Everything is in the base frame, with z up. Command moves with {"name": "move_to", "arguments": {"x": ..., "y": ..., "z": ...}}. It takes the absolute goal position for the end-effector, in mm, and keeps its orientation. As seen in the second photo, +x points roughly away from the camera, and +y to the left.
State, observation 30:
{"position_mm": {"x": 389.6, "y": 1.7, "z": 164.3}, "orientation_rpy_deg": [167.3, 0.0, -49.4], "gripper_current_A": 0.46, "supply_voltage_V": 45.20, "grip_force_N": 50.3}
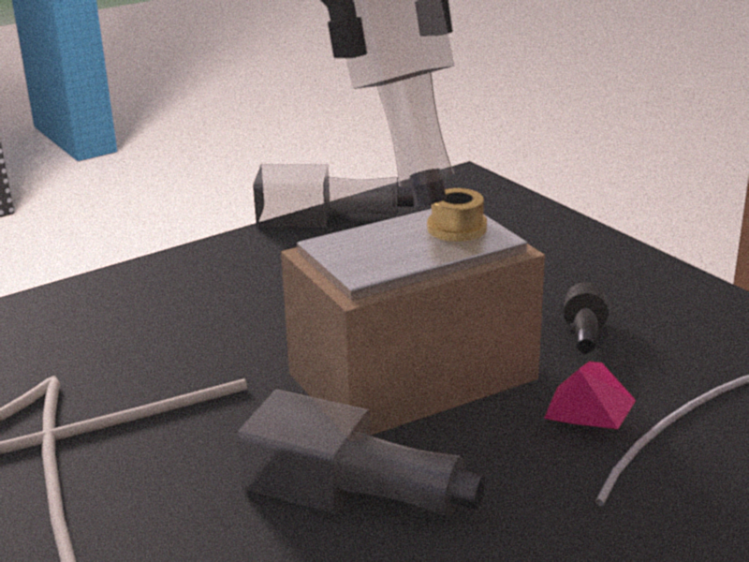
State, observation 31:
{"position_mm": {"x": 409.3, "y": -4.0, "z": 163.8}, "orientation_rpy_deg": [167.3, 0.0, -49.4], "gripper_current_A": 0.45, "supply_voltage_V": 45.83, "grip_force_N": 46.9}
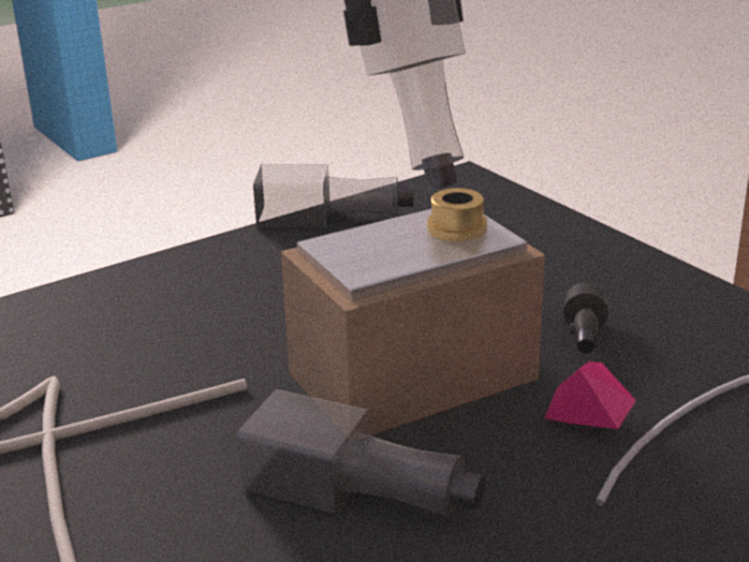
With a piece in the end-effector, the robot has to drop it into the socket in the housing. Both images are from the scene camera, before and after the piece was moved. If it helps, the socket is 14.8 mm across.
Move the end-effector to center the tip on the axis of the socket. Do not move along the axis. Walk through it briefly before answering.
Now at {"x": 409.3, "y": -4.0, "z": 163.8}
Move by {"x": 7.3, "y": -7.2, "z": 0.0}
x: 409.3 + 7.3 = 416.6
y: -4.0 - 7.2 = -11.2
z: 163.8 + 0.0 = 163.8
=> {"name": "move_to", "arguments": {"x": 416.6, "y": -11.2, "z": 163.8}}

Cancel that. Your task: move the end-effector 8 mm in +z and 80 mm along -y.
{"name": "move_to", "arguments": {"x": 409.3, "y": -84.0, "z": 171.8}}

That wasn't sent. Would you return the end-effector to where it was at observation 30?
{"name": "move_to", "arguments": {"x": 389.6, "y": 1.7, "z": 164.3}}
